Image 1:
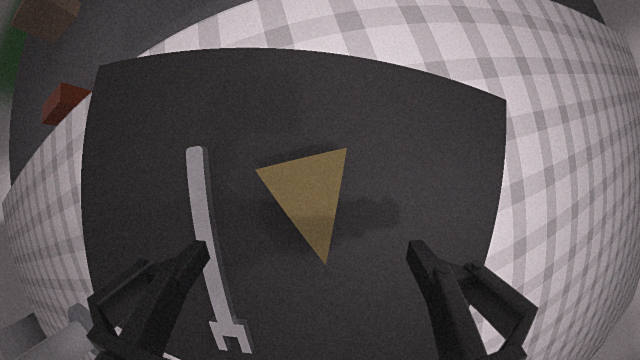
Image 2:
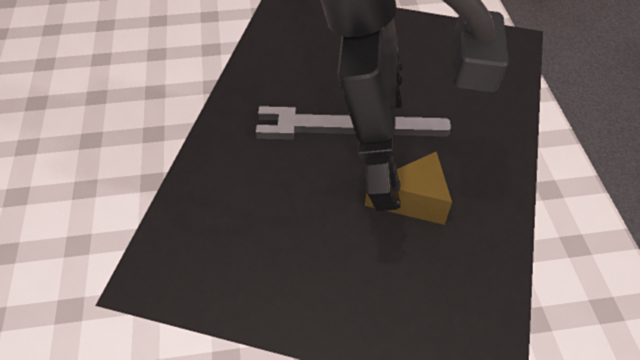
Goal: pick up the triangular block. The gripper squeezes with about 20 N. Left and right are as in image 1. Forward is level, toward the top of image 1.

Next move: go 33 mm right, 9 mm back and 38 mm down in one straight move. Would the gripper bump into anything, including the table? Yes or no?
No
